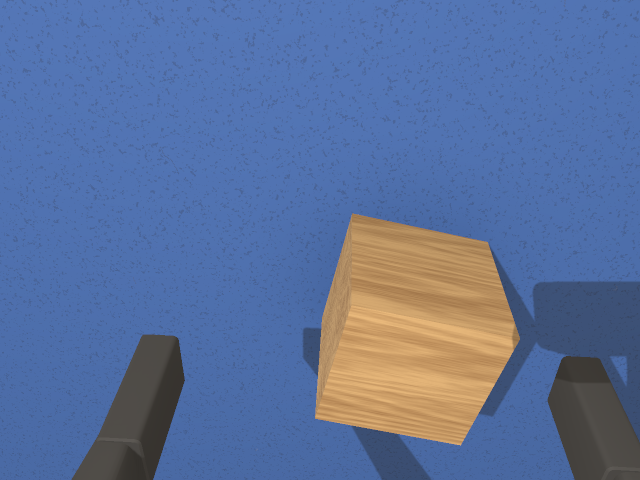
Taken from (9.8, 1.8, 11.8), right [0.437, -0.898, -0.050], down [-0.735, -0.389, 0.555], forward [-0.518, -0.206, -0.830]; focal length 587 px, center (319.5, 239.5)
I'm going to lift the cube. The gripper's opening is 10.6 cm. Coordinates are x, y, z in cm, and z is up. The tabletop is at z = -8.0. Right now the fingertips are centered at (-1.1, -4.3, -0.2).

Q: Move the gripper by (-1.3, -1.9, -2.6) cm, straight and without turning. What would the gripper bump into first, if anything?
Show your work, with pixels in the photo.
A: Path of the gripper's tip: (366, 369) to (396, 354)
Height above the table: 7.8 cm to 5.2 cm
Nothing is in the way.
Answer: Nothing

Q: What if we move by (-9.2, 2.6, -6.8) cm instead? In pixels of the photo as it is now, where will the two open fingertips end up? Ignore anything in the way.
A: (101, 357) and (333, 370)
